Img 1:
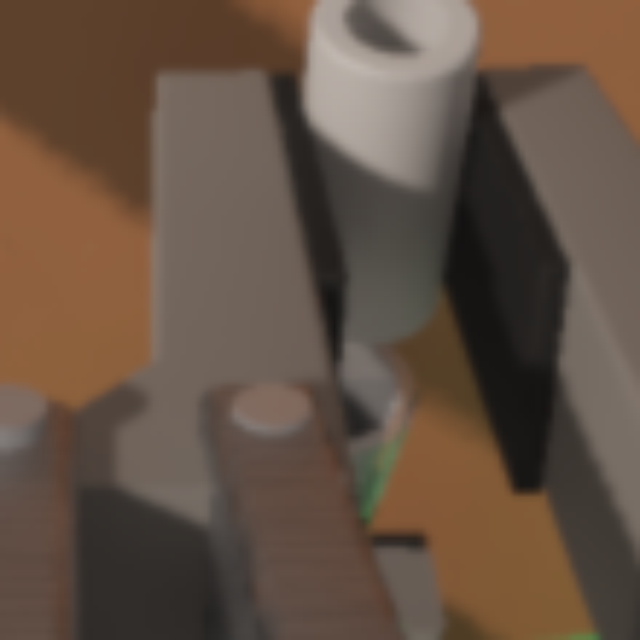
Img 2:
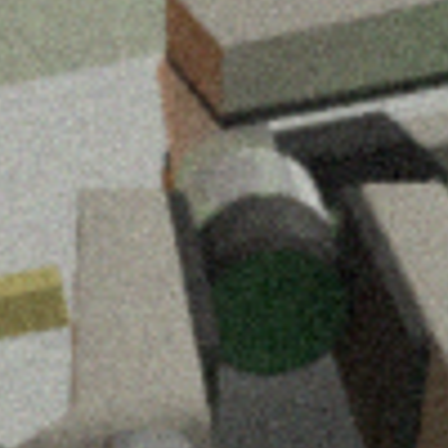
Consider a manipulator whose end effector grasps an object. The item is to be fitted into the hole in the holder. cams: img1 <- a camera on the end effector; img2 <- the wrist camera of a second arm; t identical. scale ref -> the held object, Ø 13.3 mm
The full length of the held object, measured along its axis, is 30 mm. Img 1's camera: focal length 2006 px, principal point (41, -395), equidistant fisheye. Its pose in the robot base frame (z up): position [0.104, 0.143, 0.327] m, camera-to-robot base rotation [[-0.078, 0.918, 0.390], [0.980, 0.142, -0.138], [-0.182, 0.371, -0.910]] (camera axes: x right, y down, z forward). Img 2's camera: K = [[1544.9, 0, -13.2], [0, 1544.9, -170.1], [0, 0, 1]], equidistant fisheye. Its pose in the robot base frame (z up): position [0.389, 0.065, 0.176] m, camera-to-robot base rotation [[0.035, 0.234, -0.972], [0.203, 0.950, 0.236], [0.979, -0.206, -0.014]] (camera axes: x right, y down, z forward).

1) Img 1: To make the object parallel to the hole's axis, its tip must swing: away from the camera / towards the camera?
Towards

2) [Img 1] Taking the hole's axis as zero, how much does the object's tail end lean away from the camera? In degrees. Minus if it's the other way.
-3

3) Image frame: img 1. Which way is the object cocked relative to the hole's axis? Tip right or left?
Right

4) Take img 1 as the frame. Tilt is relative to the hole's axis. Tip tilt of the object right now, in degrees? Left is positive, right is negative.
-7°

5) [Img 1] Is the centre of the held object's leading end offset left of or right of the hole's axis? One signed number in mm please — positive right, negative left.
1
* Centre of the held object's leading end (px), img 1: (362, 289)
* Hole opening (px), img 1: (325, 382)
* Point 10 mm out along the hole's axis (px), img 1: (350, 307)
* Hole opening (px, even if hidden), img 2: (246, 215)
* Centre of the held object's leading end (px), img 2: (228, 180)
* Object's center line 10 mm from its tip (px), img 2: (219, 140)
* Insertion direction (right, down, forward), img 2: [-0.03, 0.19, -0.98]
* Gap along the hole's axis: 12 mm
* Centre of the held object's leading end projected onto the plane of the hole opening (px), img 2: (240, 221)
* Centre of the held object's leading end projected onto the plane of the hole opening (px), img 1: (332, 377)

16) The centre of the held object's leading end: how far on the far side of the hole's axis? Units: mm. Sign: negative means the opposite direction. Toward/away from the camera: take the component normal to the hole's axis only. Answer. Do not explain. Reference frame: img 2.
1
